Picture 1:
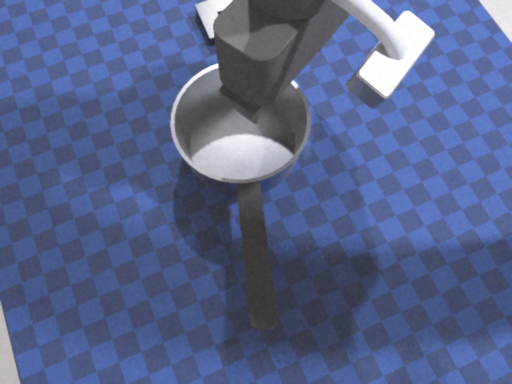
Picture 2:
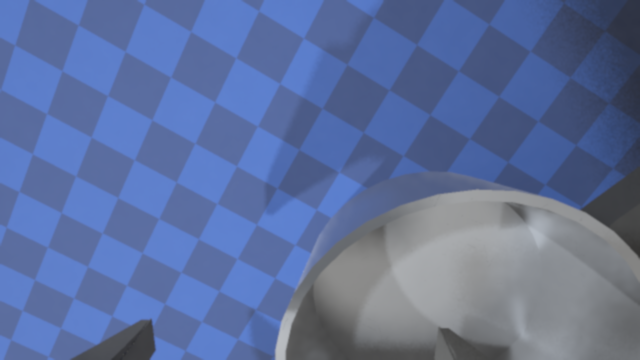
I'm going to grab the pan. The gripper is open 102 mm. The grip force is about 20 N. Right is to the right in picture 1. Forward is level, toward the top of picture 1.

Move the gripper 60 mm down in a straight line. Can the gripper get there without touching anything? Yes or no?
No
